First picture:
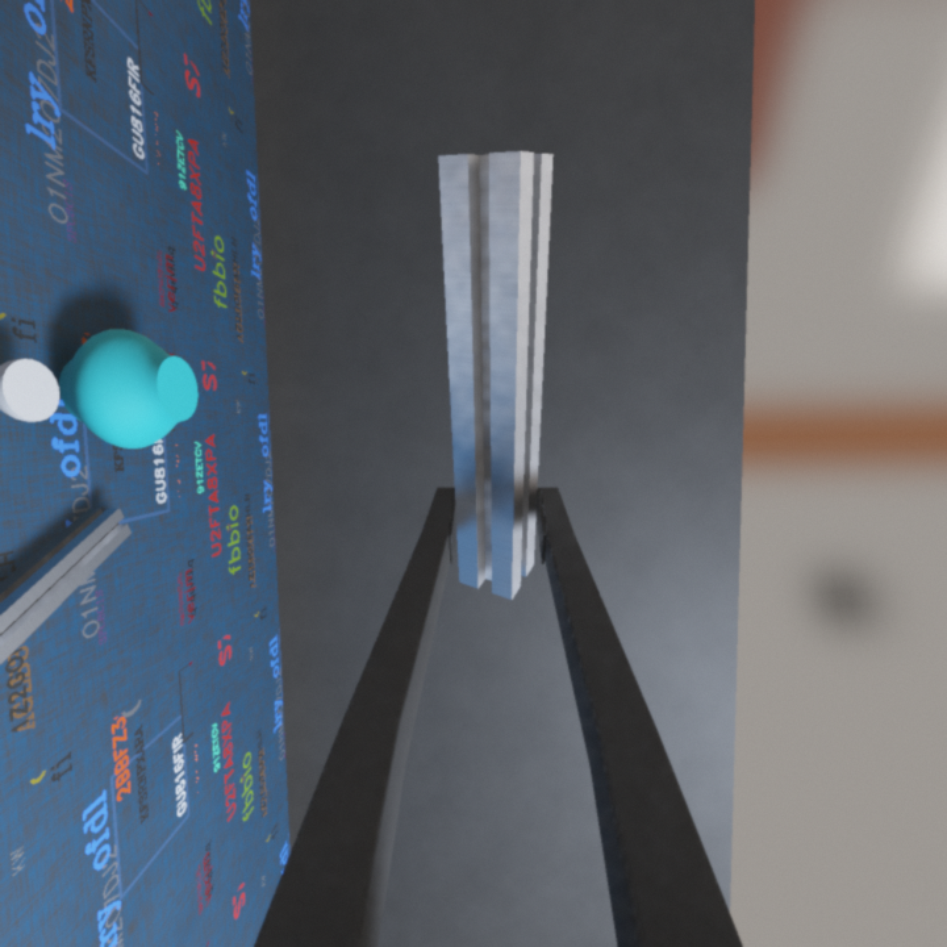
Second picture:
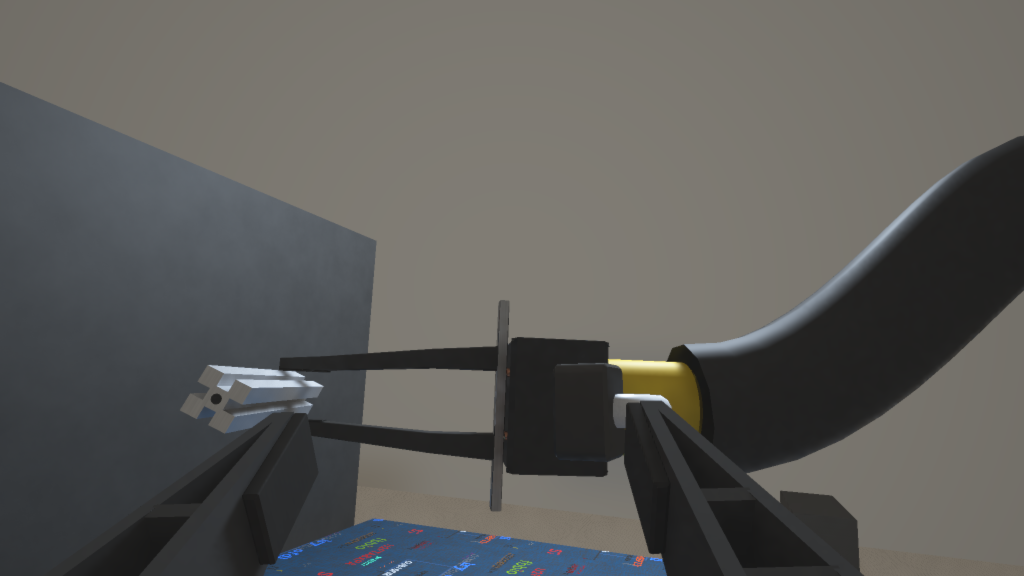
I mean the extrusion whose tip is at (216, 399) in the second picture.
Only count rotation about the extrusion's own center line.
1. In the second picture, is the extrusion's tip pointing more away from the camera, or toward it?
Toward
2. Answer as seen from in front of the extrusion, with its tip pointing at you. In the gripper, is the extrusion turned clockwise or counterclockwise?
Clockwise
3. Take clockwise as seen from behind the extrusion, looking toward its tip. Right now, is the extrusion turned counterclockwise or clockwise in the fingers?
Counterclockwise
